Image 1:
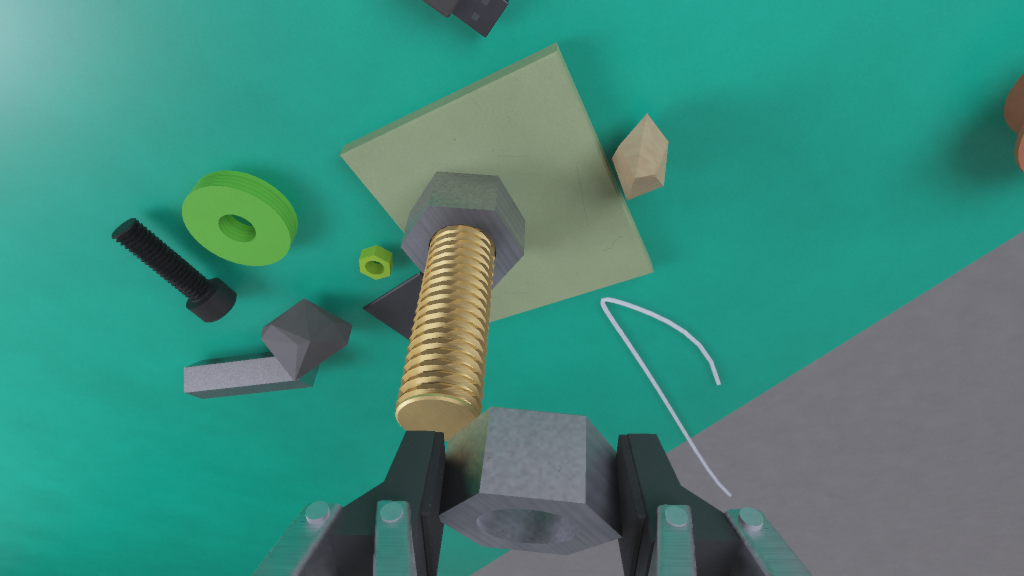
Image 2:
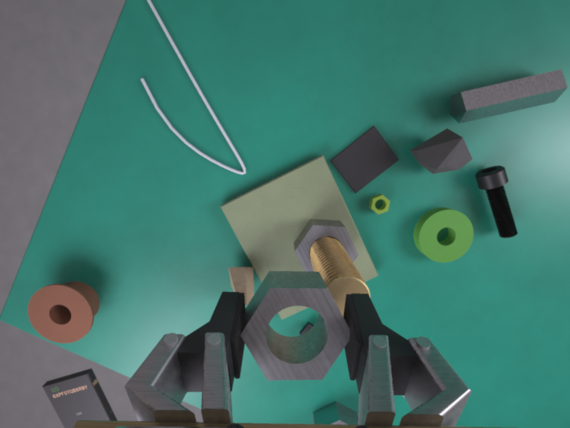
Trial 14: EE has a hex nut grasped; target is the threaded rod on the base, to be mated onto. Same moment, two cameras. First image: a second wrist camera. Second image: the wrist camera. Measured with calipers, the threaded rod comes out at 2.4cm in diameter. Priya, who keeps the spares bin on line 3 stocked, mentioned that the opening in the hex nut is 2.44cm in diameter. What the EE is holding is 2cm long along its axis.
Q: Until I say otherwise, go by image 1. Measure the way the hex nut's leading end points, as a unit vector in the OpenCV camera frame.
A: [0.09, -0.76, 0.64]

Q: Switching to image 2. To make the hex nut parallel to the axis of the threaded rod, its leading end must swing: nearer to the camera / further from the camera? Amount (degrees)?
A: Nearer, 2.2 degrees

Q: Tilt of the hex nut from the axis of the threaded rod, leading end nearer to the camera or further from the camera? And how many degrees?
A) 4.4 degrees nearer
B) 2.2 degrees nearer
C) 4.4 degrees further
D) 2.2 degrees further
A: D

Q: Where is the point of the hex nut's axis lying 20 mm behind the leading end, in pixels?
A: (297, 334)

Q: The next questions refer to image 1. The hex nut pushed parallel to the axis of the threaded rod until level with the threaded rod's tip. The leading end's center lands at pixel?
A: (533, 419)

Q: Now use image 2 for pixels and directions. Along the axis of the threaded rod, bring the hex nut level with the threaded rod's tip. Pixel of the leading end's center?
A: (291, 303)

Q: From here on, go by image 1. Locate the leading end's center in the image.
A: (533, 446)

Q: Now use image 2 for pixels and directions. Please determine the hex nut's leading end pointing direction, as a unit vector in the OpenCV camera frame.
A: [-0.07, -0.15, 0.99]

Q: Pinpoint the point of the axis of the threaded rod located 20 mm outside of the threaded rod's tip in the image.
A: (356, 321)

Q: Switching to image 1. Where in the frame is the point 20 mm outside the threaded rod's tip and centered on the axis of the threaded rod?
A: (427, 492)

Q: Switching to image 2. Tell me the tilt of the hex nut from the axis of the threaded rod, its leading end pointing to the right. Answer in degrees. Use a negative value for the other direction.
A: -3.9

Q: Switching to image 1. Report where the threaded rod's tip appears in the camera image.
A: (437, 421)

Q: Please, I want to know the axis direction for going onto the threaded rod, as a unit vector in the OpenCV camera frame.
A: [0.03, -0.73, 0.68]

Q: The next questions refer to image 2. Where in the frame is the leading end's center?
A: (292, 311)

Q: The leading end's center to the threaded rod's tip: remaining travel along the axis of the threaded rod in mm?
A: 8 mm

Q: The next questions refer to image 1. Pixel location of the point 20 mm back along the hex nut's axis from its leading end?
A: (527, 525)

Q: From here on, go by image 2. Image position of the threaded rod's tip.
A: (346, 299)
